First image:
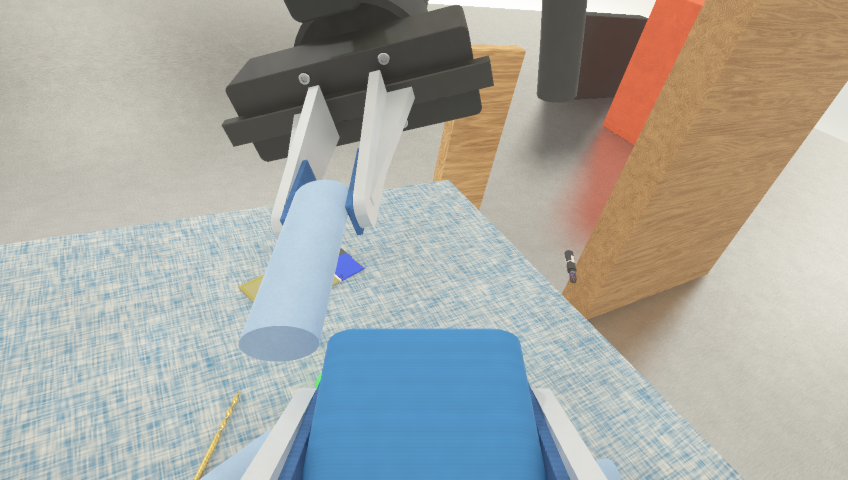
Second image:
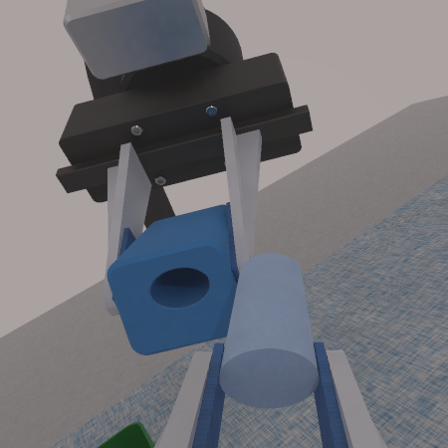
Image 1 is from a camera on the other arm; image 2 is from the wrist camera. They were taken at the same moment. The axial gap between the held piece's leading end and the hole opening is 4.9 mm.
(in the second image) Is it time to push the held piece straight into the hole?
Not yet. Turn the held piece 14° counterclockwise, as seen from its back end. Shift the held piece 24.6 mm left and 13.2 mm farther from the camera. Then guide it straight in.
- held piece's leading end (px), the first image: [278, 344]
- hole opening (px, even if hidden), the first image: [411, 363]
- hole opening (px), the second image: [179, 288]
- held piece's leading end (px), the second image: [270, 272]
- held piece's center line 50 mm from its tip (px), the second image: [269, 368]
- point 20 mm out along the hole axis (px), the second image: [165, 318]
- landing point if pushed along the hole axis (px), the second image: [270, 267]
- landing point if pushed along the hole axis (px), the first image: [272, 364]
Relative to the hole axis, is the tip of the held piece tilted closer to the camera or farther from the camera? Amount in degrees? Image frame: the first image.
0°
